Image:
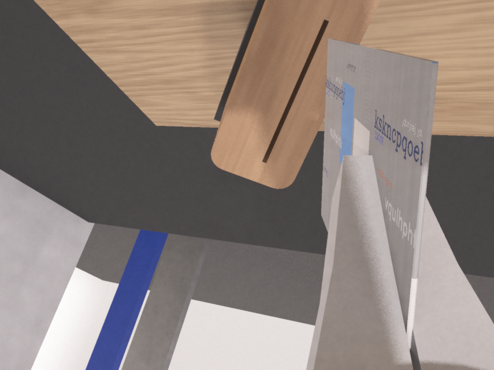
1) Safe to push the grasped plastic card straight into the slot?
Not yet. Tilt the grasped plastic card's back end 5° left and 10° farther from the camera, pivoting on its tip. Roll it 21° clockwise, as seen from its back end. Move the grasped plastic card 9 mm left and 4 mm closer to the camera. Then guide it straight in.

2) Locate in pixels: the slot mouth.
[293, 96]

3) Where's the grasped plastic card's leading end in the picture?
[325, 130]

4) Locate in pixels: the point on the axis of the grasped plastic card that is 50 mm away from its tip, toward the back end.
[361, 180]

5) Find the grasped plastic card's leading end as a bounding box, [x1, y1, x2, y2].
[321, 43, 330, 210]

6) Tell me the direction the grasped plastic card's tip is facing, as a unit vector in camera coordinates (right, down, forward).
[-0.01, -0.27, 0.96]

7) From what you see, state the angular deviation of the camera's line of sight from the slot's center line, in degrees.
19°

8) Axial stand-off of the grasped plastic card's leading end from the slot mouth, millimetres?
25 mm

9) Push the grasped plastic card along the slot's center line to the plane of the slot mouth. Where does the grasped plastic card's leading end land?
[320, 103]

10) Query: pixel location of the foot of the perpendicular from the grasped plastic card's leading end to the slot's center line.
[294, 122]

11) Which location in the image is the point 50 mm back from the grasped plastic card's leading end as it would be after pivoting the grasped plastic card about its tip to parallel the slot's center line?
[342, 219]
